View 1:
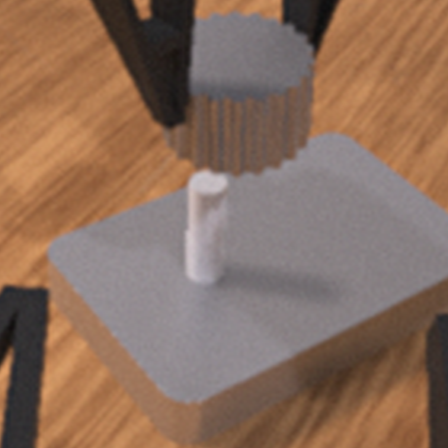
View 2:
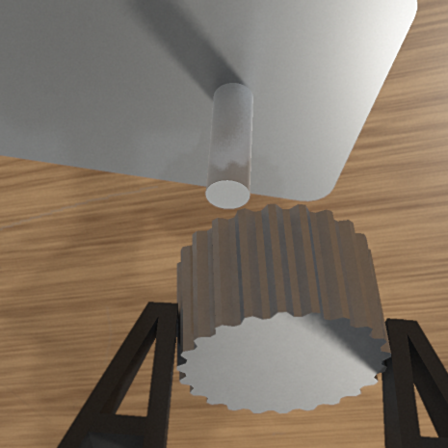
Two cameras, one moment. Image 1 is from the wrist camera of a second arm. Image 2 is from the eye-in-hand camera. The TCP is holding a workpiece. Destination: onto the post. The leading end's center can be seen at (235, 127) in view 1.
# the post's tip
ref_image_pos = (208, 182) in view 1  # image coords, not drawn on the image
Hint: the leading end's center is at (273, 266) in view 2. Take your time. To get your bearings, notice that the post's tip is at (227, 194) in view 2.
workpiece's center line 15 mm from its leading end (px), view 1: (236, 63)
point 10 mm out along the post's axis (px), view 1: (209, 144)
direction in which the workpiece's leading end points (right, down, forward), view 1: [0.06, 0.72, 0.69]
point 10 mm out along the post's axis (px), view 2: (225, 238)
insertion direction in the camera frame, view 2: [0.06, -0.82, 0.57]
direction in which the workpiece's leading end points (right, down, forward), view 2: [-0.02, -0.81, 0.59]
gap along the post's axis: 25.2 mm
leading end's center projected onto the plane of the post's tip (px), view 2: (274, 142)
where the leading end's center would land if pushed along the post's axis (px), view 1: (229, 229)

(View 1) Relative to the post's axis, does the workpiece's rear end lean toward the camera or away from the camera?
toward

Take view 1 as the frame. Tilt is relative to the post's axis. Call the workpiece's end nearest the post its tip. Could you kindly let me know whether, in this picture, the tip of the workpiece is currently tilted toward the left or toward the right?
The tip is tilted toward the right.

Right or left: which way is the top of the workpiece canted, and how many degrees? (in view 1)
Left, 2.1 degrees

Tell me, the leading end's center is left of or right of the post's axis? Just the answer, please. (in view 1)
right

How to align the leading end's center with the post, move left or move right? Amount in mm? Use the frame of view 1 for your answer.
left, 5.0 mm

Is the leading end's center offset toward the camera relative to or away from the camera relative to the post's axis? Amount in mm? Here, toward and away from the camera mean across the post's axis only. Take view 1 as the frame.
toward, 15.3 mm

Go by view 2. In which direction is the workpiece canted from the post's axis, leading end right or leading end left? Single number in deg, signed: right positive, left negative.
-4.8

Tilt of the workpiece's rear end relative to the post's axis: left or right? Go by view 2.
right
